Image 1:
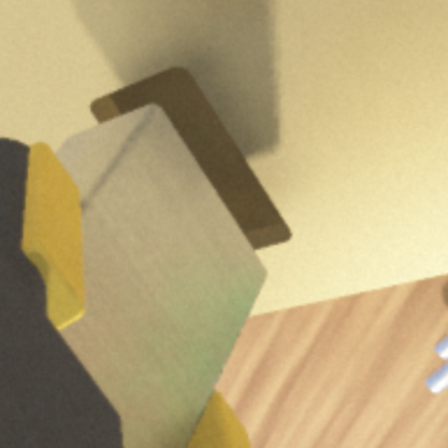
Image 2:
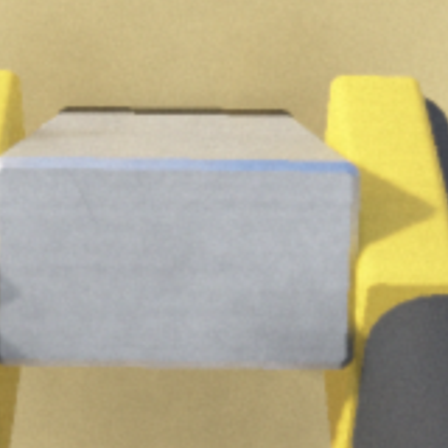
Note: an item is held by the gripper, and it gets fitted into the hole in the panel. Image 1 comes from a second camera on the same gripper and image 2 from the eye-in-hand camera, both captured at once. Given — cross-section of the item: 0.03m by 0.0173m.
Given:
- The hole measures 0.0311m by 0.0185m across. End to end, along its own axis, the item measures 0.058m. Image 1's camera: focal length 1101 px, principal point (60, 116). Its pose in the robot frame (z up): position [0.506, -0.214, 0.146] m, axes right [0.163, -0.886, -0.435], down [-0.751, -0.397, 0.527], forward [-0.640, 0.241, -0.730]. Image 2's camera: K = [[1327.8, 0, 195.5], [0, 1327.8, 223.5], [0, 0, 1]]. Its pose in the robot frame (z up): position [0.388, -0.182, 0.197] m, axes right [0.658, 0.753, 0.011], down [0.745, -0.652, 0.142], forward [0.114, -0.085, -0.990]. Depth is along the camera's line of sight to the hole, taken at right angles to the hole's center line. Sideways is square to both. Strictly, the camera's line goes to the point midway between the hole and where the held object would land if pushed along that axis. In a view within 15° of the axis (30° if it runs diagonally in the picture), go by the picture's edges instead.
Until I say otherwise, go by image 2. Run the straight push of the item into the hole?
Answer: Yes. It's lined up and straight, so slide it straight in.
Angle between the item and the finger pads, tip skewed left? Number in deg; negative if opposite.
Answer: 0
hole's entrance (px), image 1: (189, 170)
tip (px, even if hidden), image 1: (167, 203)
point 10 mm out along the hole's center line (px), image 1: (164, 211)
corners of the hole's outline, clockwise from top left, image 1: (84, 103), (183, 62), (296, 239), (194, 266)
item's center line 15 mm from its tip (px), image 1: (125, 271)
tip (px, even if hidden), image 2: (174, 183)
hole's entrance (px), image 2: (175, 178)
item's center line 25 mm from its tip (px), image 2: (174, 210)
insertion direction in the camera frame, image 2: [-0.01, -0.14, 0.99]
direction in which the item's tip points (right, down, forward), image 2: [-0.01, -0.14, 0.99]
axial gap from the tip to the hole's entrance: 8.1 mm
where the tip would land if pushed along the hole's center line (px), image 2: (175, 177)
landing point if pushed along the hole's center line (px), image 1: (188, 171)
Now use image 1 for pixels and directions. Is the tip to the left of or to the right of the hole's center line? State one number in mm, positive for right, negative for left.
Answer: -0.1
